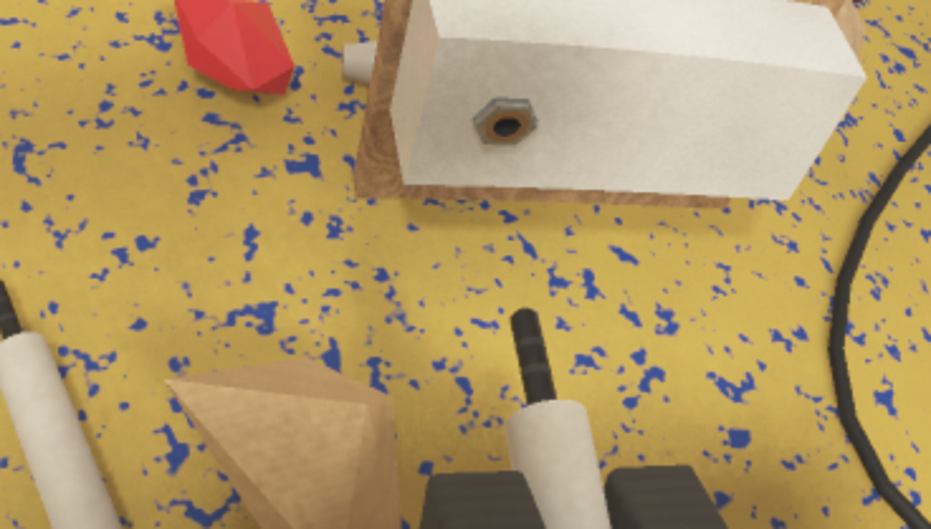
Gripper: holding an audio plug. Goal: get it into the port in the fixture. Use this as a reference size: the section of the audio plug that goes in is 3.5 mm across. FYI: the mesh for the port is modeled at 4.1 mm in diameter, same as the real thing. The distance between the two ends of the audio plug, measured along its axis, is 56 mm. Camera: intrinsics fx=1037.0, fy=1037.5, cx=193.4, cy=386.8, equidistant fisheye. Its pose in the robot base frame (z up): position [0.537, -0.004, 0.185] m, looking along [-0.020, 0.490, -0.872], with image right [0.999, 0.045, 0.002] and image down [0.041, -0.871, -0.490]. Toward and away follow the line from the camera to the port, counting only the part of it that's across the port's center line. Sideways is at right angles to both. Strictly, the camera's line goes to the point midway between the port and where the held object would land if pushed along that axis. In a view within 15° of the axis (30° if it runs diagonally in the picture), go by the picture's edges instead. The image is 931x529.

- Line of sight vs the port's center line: 48.6 degrees
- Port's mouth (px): [506, 126]
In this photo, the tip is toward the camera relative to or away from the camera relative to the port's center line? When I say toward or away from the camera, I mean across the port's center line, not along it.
Toward
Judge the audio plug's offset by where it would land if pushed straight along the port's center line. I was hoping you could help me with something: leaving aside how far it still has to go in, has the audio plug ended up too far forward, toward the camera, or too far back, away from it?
forward
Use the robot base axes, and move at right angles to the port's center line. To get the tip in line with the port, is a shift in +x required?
Yes
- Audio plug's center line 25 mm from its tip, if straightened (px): [560, 512]
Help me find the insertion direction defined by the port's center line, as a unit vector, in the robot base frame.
[-0.06, 1.00, 0.00]
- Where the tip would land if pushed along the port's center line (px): [469, 89]
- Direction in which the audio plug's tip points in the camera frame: [-0.03, -0.87, 0.49]
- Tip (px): [522, 313]
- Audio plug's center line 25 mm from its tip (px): [563, 512]
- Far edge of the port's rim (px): [509, 135]
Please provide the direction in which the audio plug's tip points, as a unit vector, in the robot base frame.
[-0.07, 1.00, 0.00]
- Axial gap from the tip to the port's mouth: 36.9 mm
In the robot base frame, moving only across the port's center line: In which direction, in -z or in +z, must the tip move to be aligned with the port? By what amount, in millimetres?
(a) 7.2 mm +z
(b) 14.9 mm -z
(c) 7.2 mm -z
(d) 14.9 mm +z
c
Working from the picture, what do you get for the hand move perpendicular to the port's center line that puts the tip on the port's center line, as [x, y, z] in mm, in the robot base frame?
[7.1, 0.4, -7.2]
